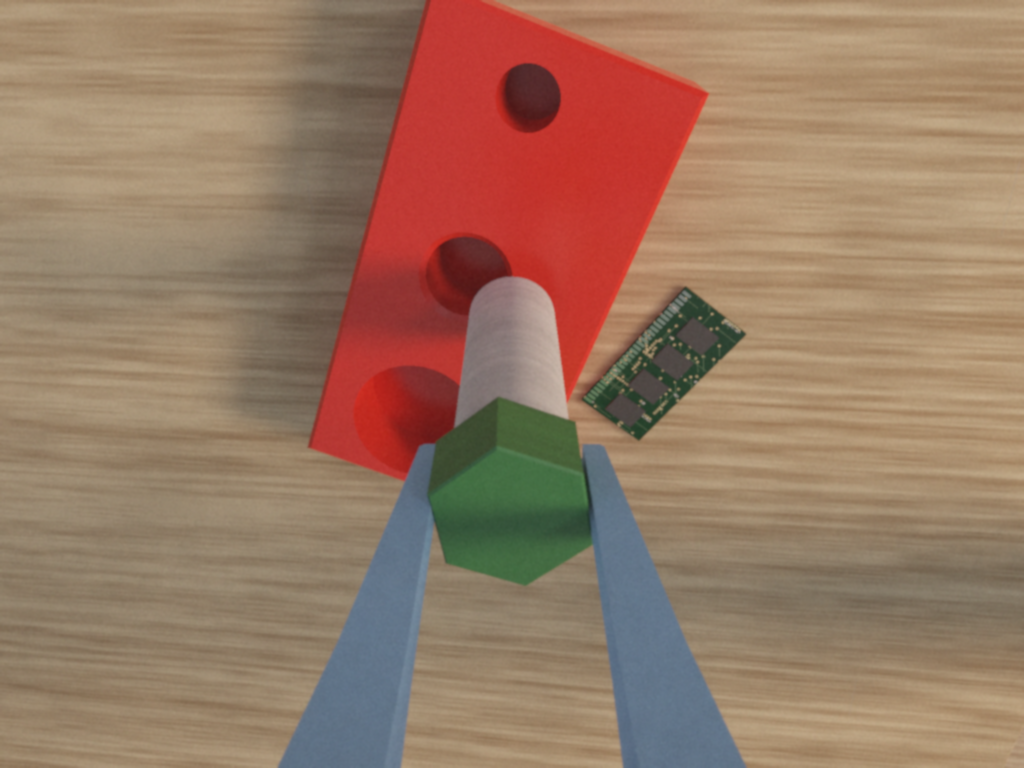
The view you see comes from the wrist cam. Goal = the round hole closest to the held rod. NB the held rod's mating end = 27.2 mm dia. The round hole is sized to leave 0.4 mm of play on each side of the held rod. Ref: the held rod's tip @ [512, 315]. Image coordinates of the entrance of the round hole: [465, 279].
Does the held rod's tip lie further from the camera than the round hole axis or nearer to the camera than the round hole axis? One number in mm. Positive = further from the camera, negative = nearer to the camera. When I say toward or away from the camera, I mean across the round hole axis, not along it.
1.6

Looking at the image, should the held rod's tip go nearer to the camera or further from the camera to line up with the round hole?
nearer

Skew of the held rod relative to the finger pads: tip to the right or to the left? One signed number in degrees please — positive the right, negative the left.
0

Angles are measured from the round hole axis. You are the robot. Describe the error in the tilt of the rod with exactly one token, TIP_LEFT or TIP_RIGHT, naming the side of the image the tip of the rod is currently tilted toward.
TIP_LEFT

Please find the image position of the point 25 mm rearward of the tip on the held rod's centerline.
[512, 348]

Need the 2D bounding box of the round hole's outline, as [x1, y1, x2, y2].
[424, 238, 507, 317]

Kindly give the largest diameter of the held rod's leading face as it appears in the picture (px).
74

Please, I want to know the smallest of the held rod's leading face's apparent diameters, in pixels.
69

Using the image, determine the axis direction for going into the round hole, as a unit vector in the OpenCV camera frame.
[0.10, -0.46, 0.88]

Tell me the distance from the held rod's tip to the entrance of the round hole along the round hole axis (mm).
12.0

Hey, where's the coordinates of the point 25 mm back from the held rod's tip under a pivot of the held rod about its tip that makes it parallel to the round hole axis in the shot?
[503, 347]

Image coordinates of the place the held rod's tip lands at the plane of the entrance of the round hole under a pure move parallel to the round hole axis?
[515, 301]

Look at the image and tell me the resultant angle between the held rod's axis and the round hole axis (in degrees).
6
